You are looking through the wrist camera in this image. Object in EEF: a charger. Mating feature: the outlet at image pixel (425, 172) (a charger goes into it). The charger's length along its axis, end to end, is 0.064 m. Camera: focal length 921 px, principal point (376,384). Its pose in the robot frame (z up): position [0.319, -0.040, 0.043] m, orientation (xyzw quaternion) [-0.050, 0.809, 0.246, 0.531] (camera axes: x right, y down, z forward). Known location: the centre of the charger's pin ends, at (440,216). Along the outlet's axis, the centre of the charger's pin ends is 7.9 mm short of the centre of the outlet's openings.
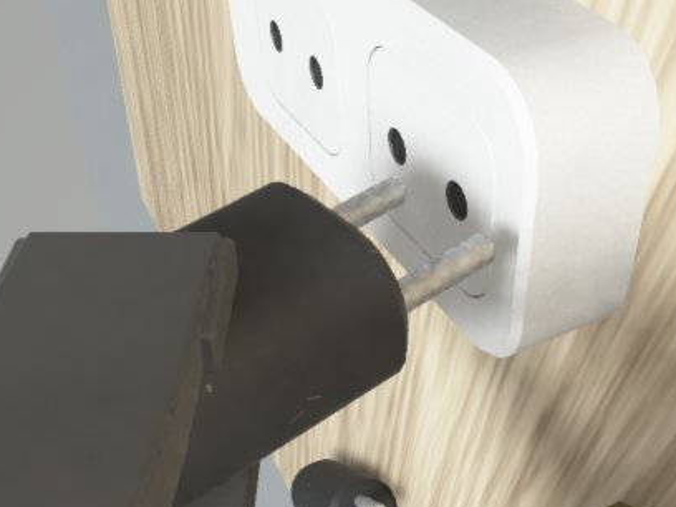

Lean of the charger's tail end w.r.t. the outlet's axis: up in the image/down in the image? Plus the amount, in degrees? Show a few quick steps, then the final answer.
Tip at (440,216)
30 mm back along its center line: (264,316)
If it were straight, that would be at (242,282)
The difference has a component of 38.2 px down in the image
At about 7.76 px/mm, that's 38.2 / 7.76 = 4.9 mm
Its tail end leans asin(4.9 / 30) = 9° that way, so its tip points up in the image
So: 9° down
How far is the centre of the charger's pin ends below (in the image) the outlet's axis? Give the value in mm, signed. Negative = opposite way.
6.9
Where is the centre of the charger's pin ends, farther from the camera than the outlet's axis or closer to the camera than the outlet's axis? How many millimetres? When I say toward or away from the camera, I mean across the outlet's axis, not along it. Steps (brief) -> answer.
Tip at (440,216), outlet at (425,172)
Gap along the axis ≈ 7.9 mm
Pushed straight in, it lands at (488,200)
Its miss has a component of 52.2 px closer to the camera
Scale that way ≈ 3.02 px/mm
Offset = 52.2 / 3.02 = 17.3 mm
So: 17.3 mm closer
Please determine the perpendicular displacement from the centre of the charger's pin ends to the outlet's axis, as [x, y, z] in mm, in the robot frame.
[18.6, -1.3, 0.0]
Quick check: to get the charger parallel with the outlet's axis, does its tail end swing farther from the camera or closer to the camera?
Farther
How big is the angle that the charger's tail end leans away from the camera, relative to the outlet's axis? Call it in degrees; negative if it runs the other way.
-6
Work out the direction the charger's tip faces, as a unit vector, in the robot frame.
[0.14, -0.13, -0.98]
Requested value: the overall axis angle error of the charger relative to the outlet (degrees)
11
